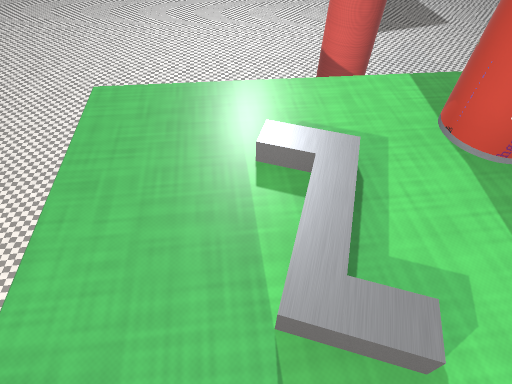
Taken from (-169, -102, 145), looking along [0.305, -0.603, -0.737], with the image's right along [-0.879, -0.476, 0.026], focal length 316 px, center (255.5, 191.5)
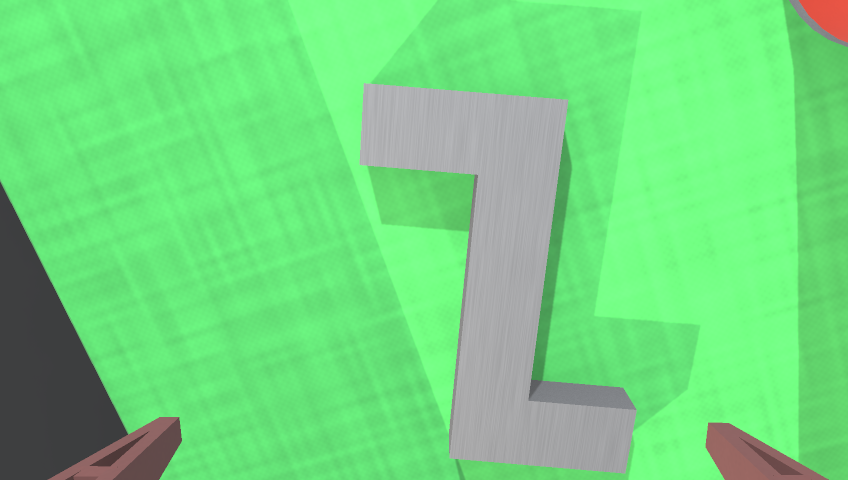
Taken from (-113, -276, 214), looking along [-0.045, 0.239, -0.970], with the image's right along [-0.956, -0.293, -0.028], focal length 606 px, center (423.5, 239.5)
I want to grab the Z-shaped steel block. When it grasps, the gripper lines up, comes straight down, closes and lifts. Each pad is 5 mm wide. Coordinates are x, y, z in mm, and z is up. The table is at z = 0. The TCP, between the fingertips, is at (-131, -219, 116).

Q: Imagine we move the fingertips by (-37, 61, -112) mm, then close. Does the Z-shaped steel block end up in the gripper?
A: No.

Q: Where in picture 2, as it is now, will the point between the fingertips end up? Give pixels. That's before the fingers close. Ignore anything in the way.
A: (486, 434)

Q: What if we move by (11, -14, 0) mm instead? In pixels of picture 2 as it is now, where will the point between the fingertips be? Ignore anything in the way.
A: (402, 343)

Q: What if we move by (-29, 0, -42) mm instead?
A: (550, 371)
